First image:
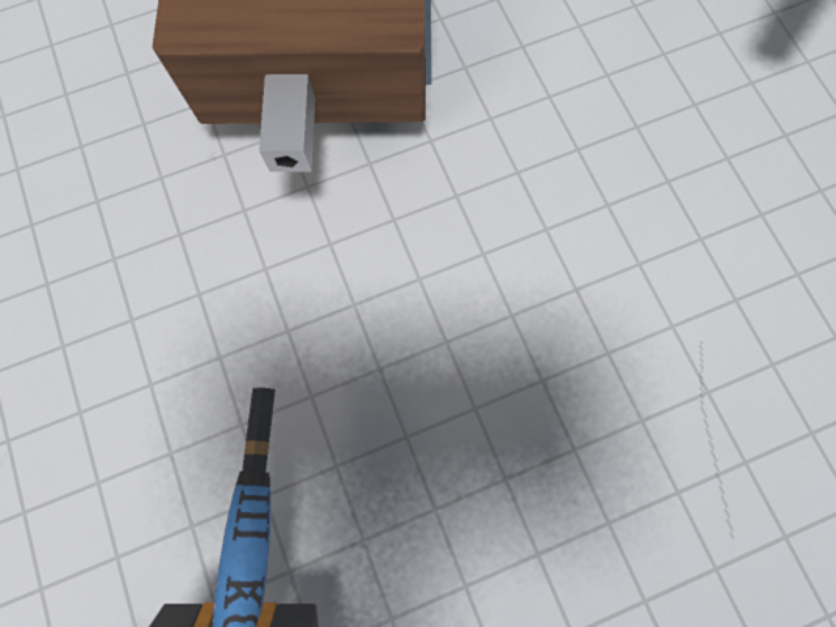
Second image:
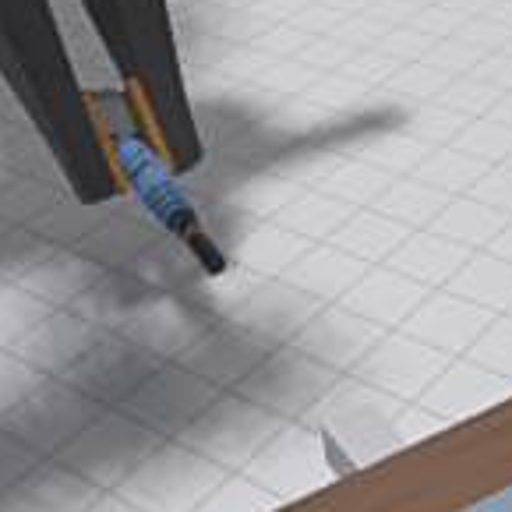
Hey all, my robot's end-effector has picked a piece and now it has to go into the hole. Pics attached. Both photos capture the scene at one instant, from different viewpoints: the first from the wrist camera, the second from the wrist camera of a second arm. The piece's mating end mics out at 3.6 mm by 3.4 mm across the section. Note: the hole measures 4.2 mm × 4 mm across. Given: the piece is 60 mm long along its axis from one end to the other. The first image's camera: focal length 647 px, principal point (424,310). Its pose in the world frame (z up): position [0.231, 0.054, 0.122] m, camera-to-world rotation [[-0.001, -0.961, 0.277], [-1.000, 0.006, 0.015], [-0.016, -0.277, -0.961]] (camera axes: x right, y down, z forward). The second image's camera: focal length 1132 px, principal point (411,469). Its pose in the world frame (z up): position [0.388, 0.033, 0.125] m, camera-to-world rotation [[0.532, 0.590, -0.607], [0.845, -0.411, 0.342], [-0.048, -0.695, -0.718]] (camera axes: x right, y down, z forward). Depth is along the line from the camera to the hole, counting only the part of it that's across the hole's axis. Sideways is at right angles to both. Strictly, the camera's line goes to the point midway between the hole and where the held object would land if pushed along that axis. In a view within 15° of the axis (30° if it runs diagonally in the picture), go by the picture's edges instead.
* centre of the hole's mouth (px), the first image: (286,161)
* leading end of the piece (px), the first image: (264,389)
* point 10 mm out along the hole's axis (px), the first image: (282,213)
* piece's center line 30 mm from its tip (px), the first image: (239,599)
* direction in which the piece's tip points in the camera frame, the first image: [0.04, -0.95, 0.30]
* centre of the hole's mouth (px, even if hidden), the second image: (347,432)
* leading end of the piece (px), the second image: (216,267)
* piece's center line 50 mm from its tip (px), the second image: (109,124)
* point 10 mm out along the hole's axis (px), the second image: (312,391)
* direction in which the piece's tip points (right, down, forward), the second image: [0.49, 0.63, -0.60]
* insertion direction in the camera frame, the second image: [0.53, 0.59, -0.61]
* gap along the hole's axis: 41.0 mm
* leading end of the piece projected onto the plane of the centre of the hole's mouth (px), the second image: (347,415)
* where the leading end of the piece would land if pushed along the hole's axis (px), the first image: (280,153)
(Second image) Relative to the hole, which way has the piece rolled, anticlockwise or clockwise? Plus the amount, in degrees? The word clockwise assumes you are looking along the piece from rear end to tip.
Hard to tell from this view: probably between 9.0 degrees anticlockwise and 39.0 degrees anticlockwise. I'd look again from closer, or from another side.
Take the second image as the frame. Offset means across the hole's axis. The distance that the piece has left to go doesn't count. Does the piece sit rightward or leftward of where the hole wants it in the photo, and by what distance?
Rightward, 1.5 mm
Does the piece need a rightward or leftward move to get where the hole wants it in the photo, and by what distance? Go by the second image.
Leftward, 1.5 mm
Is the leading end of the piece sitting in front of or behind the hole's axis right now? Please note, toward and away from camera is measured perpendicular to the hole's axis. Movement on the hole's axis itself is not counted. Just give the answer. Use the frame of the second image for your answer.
in front
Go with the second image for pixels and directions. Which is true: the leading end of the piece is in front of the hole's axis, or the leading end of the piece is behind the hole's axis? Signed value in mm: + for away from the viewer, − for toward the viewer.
-2.5
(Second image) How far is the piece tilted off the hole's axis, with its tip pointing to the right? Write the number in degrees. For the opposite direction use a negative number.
-3.0
